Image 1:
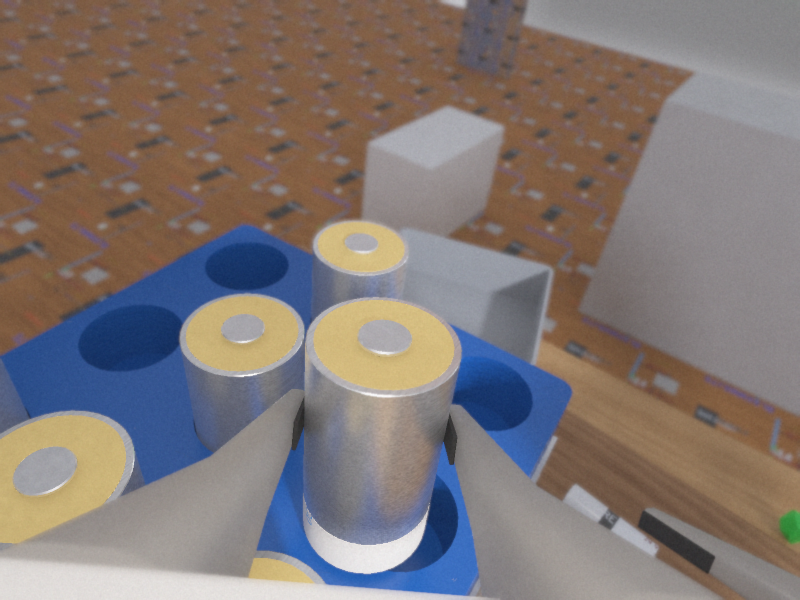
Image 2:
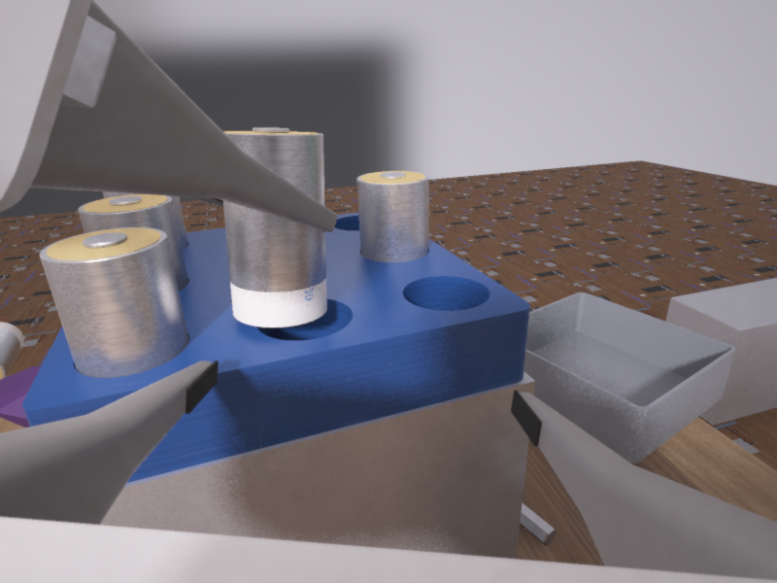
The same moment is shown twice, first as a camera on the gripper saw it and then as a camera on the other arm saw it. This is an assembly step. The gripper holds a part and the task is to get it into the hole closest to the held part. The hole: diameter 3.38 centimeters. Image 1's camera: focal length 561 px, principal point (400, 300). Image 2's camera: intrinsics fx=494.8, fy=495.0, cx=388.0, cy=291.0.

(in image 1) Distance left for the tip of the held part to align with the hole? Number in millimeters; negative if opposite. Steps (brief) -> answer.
Bottom at (364, 515), hole at (398, 511)
Gap along the axis ≈ 1.5 mm
Pushed straight in, it lands at (364, 518)
Its miss has a component of 32.4 px left
Scale that way ≈ 3.63 px/mm
Offset = 32.4 / 3.63 = 8.9 mm
Answer: -8.9
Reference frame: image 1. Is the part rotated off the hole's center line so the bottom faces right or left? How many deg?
1° right
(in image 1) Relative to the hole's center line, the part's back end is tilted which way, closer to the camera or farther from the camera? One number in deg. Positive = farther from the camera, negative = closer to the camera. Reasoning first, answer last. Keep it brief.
Bottom at (364, 515)
50 mm back along its center line: (380, 378)
If it were straight, that would be at (381, 393)
The difference has a component of 15.0 px farther from the camera
At about 3.45 px/mm, that's 15.0 / 3.45 = 4.3 mm
Its back end leans asin(4.3 / 50) = 5° that way, so its bottom points closer to the camera
Answer: +5
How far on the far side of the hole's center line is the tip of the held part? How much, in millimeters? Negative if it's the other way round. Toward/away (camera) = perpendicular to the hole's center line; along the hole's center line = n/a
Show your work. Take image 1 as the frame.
Image 1: bottom at (364, 515), hole at (398, 511)
Image 2: bottom at (281, 310), hole at (305, 317)
Let g be the gap along the axis, d the offset away from image 1's camera, and s the offset to the right in image 1
s ≈ -8.9 mm
In image 1 it looks -3.1 mm out along the axis: 0.51 g + 0.86 d + 0.05 s = -3.1
In image 2 it looks 3.6 mm out along the axis: 0.9 g + 0.24 d - 0.36 s = 3.6
Solving: g = 1.5 mm, d = -4.0 mm
Answer: -4.0
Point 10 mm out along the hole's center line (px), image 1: (402, 491)
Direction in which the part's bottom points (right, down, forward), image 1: [-0.10, 0.82, 0.56]
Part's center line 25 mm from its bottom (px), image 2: (277, 242)
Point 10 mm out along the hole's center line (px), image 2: (302, 291)
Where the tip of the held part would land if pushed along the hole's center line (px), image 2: (281, 313)
